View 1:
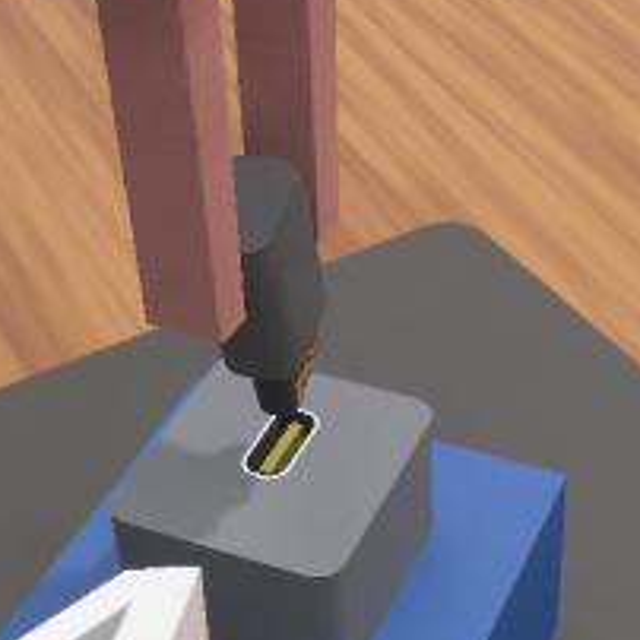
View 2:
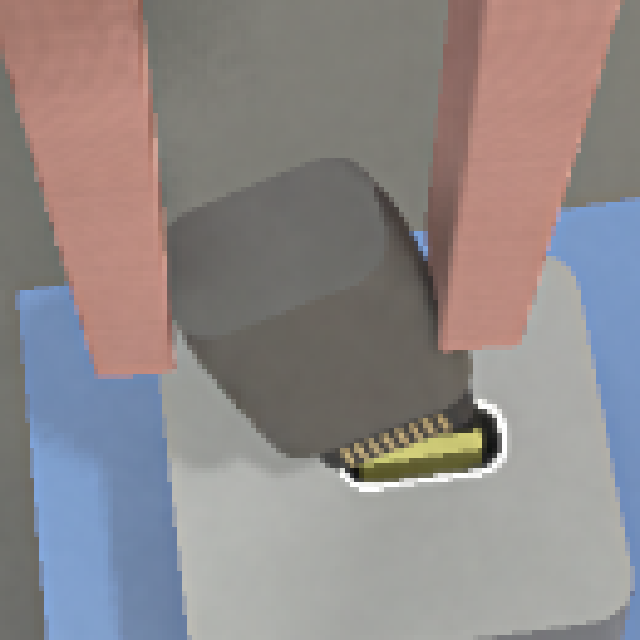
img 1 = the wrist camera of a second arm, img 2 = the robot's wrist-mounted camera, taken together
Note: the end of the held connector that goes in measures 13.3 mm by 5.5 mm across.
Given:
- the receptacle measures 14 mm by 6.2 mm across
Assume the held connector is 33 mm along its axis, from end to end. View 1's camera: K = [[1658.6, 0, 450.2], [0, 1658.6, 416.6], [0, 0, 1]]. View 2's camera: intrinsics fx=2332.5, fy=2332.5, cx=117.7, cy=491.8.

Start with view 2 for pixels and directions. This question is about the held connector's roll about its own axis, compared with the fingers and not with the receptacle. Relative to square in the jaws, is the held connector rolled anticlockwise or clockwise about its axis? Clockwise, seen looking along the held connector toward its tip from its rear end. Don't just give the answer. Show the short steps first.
Across its tip, its midline runs from x=316, y=447 to x=472, y=391
Square in the fingers, that would run from x=314, y=434 to x=474, y=404
So it's rolled about 10° anticlockwise
Answer: anticlockwise
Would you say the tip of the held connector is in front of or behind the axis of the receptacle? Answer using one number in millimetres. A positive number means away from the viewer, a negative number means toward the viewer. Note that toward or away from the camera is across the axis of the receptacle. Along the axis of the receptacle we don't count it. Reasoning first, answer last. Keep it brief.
View 2: tip at x=393, y=419, receptacle at x=420, y=444
View 1: tip at x=289, y=377, receptacle at x=280, y=442
Let g be the gap along the axis, d the offset away from view 2's camera, and s the offset to the right in view 2
s ≈ -2.1 mm
In view 2 it looks 2.2 mm out along the axis: 0.37 g + 0.93 d + 0.01 s = 2.2
In view 1 it looks 8.6 mm out along the axis: 0.74 g + 0.37 d + 0.56 s = 8.6
Solving: g = 15.0 mm, d = -3.6 mm
Answer: -3.6
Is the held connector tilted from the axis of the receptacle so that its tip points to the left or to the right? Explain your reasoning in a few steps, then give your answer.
Tip at x=393, y=419
30 mm back along its center line: x=284, y=267
If it were straight, that would be at x=379, y=251
The difference has a component of 95.8 px to the left
At about 14.6 px/mm, that's 95.8 / 14.6 = 6.6 mm
Its rear end leans asin(6.6 / 30) = 13° that way, so its tip points to the right
Answer: right
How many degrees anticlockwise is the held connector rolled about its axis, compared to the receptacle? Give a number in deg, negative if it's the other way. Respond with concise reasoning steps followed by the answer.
Across its tip, its midline runs from x=316, y=447 to x=472, y=391
Matched to the receptacle, that would run from x=314, y=438 to x=474, y=401
So it's rolled about 8° anticlockwise
Answer: +8
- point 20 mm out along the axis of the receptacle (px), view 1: x=270, y=332
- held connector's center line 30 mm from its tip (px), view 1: x=249, y=223
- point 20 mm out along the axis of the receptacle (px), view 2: x=414, y=350
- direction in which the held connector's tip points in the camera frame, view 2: [0.36, 0.32, 0.88]
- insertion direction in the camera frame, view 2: [0.14, 0.36, 0.92]
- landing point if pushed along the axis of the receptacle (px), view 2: x=399, y=486
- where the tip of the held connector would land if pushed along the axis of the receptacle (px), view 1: x=296, y=459
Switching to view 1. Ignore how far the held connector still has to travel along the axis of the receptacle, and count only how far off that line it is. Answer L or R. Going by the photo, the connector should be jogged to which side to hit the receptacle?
L
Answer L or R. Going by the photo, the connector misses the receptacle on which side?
R
